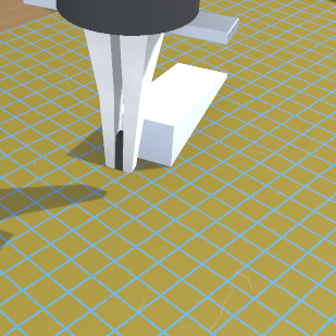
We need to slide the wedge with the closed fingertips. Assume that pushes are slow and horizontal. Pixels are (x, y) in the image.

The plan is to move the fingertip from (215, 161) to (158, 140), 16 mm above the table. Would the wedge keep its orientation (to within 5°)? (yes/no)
no

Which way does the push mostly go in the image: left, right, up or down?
left
